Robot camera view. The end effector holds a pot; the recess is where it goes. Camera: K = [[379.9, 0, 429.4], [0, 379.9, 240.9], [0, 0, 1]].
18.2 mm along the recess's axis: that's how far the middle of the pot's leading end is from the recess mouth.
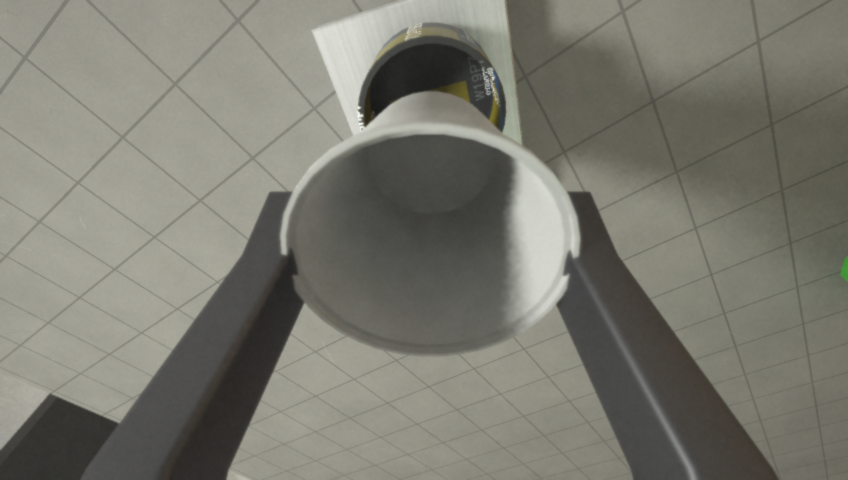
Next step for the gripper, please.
Move the pot 6.7 mm closer to the camera. Then guide it straight in.
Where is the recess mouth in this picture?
(431, 118)
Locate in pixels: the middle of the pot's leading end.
(431, 159)
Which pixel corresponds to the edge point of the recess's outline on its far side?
(432, 179)
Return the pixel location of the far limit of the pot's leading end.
(431, 214)
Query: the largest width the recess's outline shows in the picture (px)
136
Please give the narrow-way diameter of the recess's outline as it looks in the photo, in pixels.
135
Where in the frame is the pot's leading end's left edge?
(366, 159)
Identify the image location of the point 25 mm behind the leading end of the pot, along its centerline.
(430, 199)
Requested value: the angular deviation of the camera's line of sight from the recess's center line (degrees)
19
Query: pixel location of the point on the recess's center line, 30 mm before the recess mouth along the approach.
(432, 155)
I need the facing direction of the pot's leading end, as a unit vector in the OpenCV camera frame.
[0.01, -0.60, 0.80]
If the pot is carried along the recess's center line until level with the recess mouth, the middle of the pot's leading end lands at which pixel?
(431, 137)
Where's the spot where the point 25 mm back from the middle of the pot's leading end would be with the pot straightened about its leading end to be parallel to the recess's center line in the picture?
(431, 199)
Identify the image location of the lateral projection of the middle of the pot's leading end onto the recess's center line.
(432, 139)
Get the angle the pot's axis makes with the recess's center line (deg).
1
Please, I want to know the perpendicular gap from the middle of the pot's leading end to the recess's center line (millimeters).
6.7
